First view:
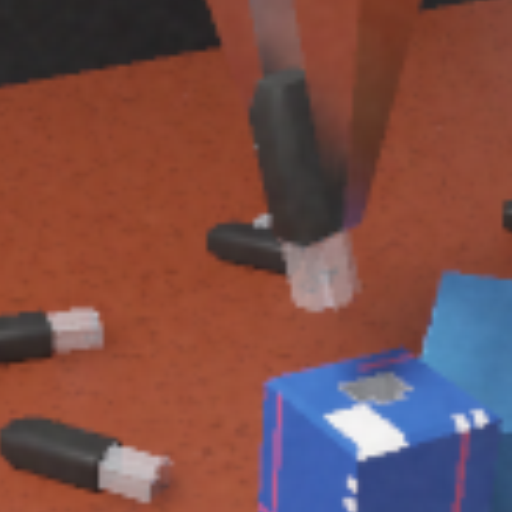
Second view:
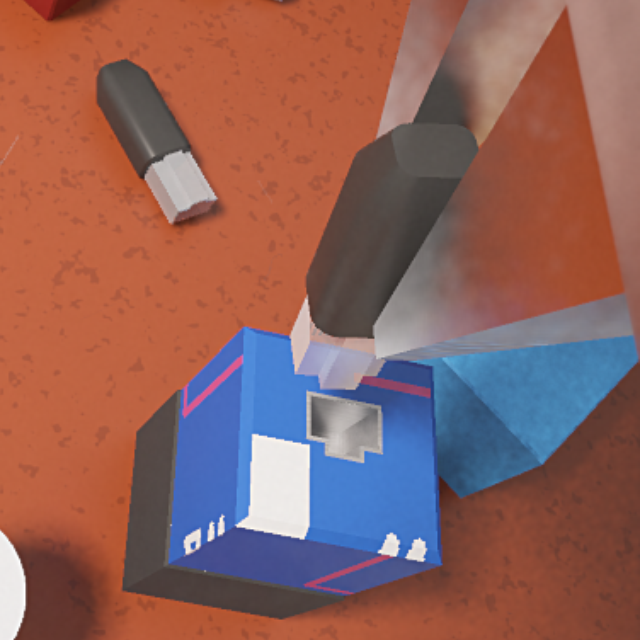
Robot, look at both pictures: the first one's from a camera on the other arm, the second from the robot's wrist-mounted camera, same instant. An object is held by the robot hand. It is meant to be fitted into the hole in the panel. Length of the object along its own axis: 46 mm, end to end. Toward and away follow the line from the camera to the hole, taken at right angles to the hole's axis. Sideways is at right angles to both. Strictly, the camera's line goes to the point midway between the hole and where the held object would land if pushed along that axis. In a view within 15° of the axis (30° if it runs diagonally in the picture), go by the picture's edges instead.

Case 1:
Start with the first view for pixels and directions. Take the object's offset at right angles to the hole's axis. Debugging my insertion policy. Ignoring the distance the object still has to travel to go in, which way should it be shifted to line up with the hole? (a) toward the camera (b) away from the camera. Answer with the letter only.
b
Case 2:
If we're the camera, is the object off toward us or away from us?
toward us
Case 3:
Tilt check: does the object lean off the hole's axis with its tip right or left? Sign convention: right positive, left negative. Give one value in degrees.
13.4
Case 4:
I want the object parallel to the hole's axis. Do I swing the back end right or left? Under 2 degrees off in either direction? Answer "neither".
right
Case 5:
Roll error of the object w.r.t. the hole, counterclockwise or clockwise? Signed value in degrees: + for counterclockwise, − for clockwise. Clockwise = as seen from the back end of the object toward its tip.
5.7
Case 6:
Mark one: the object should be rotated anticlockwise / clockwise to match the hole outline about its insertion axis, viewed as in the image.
clockwise
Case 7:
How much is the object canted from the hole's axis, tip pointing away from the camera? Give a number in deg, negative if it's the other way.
2.0
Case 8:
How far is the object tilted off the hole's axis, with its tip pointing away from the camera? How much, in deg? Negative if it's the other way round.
2.0
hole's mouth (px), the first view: (375, 388)
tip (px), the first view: (327, 297)
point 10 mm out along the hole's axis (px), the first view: (378, 345)
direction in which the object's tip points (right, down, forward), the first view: [0.16, 0.85, 0.50]
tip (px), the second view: (332, 356)
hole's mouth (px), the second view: (344, 422)
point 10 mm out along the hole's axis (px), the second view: (373, 403)
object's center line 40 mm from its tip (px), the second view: (419, 184)
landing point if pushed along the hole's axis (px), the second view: (267, 407)
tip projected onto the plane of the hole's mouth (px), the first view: (319, 402)
